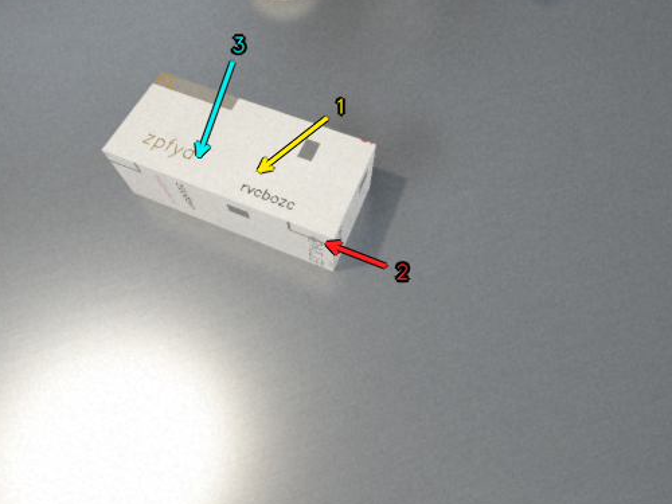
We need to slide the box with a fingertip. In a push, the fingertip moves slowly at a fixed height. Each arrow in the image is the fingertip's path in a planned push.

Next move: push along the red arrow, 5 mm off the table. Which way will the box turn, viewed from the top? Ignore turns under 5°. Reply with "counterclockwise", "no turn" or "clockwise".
no turn
